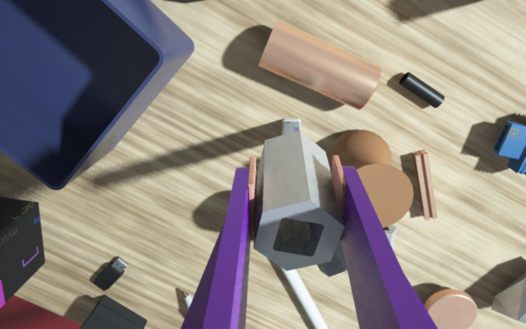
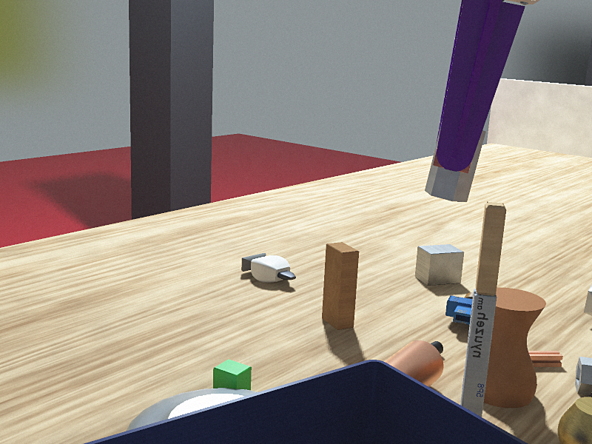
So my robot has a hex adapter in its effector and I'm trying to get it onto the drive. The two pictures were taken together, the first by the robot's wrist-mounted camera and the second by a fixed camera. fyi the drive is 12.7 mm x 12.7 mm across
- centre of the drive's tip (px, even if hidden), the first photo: [290, 227]
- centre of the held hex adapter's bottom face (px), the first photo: [291, 161]
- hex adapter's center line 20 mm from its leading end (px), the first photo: [293, 188]
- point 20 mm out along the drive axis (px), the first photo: [290, 253]
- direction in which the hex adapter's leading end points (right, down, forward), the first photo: [0.02, -0.50, 0.86]
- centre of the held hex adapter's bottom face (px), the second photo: [445, 196]
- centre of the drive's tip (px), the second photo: [495, 203]
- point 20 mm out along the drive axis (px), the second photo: [499, 173]
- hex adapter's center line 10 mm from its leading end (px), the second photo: [449, 181]
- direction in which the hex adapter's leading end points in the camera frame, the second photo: [-0.20, 0.95, 0.23]
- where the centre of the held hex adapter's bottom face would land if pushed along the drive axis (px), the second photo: [445, 199]
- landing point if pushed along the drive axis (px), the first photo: [291, 159]
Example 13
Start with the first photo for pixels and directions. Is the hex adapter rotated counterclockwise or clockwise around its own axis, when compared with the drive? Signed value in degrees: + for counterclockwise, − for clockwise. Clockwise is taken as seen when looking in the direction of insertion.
-13
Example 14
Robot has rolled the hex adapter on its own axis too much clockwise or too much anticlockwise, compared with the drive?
clockwise
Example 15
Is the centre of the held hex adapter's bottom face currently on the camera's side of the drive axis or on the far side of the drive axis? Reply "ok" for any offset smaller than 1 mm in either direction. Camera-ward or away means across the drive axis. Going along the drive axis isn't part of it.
camera's side
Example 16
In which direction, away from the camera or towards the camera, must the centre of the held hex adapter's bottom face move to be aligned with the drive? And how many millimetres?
32.2 mm away
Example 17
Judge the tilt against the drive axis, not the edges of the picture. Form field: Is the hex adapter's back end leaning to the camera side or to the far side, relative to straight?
The back end leans 9° to the far side.
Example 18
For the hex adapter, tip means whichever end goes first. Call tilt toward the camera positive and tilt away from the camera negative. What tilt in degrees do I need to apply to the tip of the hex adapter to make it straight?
-9°
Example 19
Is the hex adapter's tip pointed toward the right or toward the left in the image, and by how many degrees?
Toward the left, 3°
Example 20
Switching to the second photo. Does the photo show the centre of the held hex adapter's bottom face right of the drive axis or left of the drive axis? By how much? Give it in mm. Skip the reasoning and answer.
32.1 mm left
